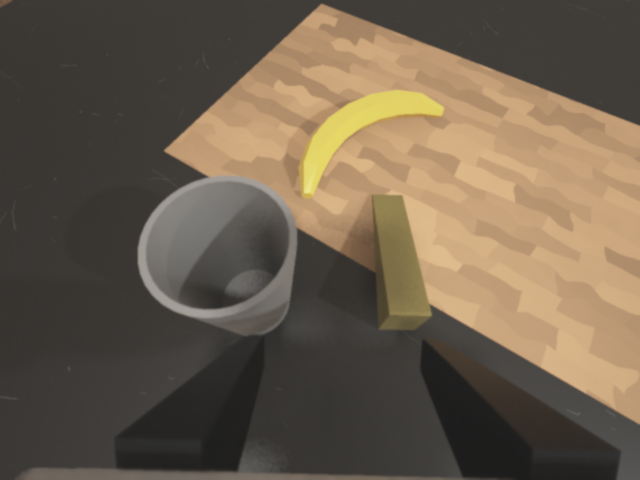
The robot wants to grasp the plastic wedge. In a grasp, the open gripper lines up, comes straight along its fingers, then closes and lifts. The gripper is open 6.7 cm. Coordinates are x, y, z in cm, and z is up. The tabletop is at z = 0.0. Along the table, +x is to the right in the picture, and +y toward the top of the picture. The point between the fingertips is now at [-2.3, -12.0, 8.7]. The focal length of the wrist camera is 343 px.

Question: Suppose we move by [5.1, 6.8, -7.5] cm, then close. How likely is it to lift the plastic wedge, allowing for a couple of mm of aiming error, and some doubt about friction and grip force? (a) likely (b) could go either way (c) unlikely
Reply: a

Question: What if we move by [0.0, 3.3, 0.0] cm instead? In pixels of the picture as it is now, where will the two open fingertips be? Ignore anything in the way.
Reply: [269, 278] and [412, 281]

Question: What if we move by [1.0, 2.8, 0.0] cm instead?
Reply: [289, 286] and [433, 289]

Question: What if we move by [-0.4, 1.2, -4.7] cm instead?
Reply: [270, 340] and [388, 343]

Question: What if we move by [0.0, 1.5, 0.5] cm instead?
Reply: [266, 312] and [420, 316]

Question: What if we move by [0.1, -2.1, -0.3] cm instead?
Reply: [263, 405] and [428, 409]

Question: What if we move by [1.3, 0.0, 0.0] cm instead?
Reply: [295, 350] and [451, 353]
